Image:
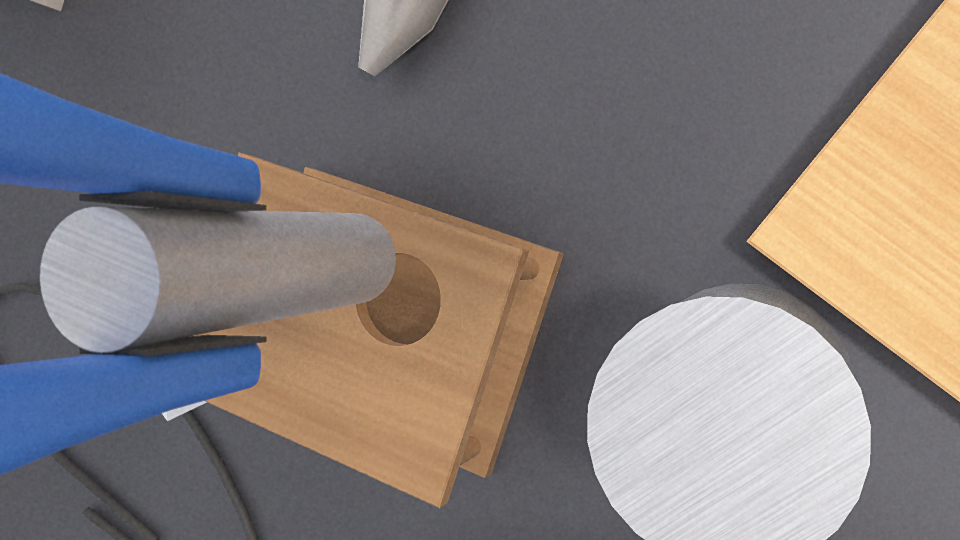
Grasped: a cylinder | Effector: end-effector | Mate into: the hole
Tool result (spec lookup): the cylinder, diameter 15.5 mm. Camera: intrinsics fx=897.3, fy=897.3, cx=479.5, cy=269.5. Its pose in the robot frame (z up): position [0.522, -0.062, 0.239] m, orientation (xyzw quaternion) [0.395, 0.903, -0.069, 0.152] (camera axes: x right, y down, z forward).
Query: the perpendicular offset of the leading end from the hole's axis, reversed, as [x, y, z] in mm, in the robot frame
[9.0, 1.8, 0.0]

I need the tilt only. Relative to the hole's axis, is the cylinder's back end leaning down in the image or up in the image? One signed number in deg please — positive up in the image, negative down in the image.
-3

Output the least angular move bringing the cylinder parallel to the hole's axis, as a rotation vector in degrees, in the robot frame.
[3, -1, 0]

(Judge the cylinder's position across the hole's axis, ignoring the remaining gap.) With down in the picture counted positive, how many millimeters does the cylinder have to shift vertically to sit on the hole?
8 mm

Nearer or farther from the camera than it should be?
nearer

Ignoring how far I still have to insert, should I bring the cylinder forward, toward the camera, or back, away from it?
I should bring it back.

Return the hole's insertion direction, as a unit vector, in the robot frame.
[0.00, 0.00, -1.00]

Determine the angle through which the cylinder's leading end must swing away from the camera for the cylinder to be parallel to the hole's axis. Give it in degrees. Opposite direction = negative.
-1

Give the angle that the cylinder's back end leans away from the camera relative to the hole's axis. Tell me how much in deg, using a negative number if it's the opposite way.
-1

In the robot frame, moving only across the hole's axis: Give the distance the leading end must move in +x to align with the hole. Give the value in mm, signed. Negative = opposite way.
9

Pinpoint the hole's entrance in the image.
x=397, y=299

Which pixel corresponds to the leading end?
x=354, y=258

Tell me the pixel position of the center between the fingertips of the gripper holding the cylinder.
x=236, y=273

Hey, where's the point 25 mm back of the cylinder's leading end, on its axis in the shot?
x=277, y=264

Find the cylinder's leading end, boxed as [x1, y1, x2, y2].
[313, 213, 395, 303]

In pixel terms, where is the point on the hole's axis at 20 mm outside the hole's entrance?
x=351, y=302

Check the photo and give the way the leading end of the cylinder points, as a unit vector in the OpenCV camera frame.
[0.31, -0.05, 0.95]

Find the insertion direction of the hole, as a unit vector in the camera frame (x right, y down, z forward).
[0.33, 0.00, 0.94]

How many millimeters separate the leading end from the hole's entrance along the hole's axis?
28 mm

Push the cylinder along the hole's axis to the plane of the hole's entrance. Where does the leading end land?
x=419, y=260

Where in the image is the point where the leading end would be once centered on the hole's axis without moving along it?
x=328, y=303
